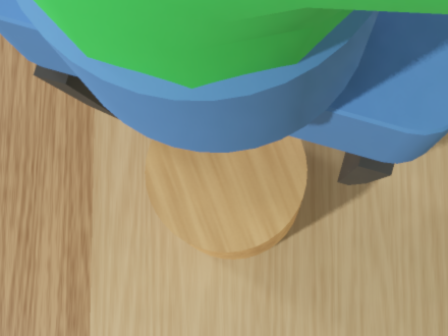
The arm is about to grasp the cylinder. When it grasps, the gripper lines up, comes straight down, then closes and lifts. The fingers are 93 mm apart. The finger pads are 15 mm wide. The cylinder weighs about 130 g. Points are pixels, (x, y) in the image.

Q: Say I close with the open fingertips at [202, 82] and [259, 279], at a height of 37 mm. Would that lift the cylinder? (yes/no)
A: yes
